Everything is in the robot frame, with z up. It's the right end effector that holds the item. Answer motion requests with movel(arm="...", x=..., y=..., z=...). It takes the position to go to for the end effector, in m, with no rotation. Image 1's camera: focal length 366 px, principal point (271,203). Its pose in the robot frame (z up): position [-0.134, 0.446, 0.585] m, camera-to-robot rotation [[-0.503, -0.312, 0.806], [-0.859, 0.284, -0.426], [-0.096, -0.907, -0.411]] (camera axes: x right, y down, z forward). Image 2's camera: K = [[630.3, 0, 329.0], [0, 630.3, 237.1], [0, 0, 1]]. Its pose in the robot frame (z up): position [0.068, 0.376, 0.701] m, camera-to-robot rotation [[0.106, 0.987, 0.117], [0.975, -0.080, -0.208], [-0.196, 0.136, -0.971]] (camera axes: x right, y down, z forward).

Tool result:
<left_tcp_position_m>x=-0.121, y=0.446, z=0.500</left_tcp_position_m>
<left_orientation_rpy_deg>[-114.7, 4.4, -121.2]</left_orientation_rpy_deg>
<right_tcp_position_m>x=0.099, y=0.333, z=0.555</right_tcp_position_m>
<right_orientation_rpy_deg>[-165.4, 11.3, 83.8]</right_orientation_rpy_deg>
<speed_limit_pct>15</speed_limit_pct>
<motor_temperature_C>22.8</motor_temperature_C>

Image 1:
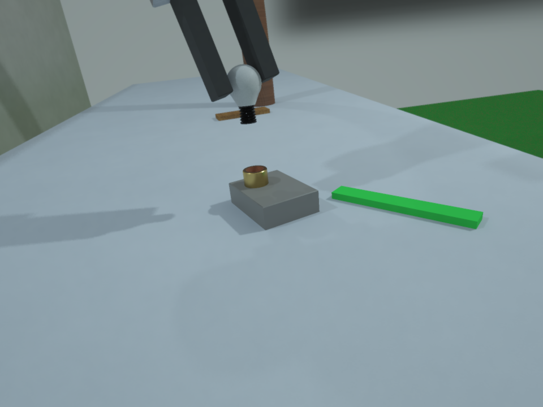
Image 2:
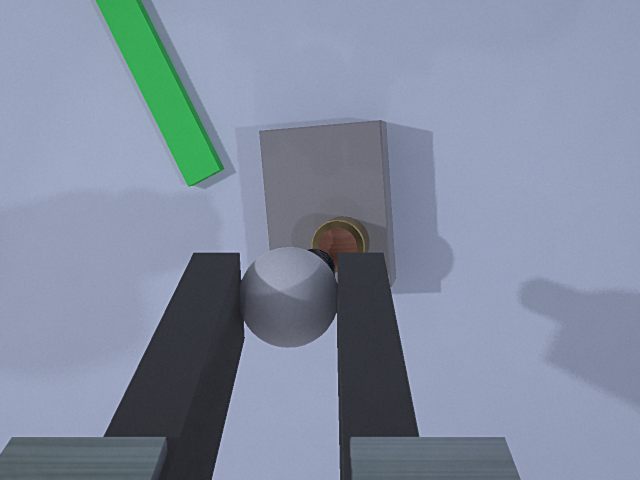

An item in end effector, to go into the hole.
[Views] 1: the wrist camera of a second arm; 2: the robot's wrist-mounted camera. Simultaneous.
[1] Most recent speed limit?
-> 15%
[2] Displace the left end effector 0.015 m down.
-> movel(arm="left", x=-0.121, y=0.446, z=0.485)
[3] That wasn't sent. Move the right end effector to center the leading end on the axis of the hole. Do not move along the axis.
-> movel(arm="right", x=0.098, y=0.333, z=0.555)
